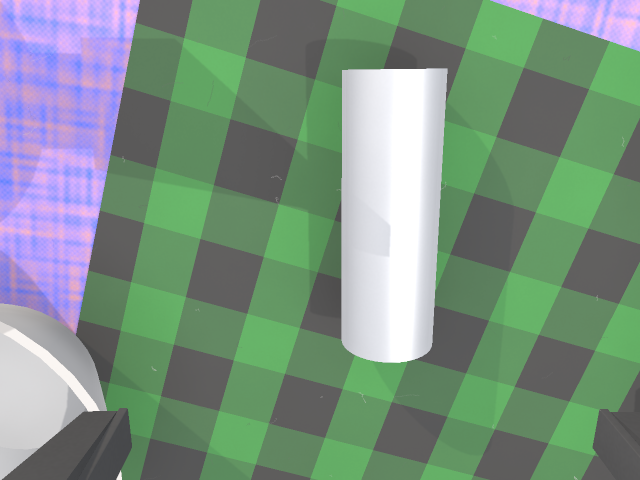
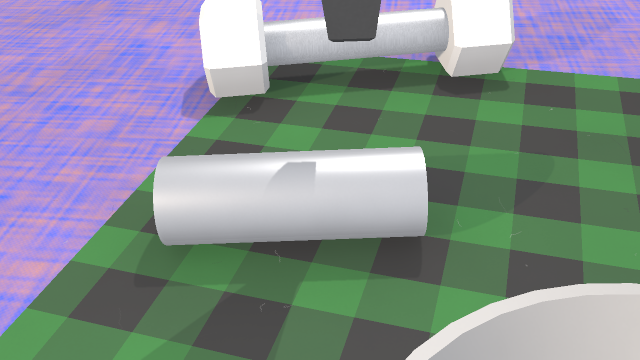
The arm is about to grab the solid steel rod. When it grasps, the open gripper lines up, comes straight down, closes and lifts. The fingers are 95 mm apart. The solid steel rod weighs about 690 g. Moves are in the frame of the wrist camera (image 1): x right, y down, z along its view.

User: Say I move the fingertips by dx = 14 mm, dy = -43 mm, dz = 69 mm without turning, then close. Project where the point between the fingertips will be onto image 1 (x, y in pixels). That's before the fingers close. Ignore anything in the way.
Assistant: (390, 225)

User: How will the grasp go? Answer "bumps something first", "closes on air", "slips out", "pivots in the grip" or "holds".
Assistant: slips out
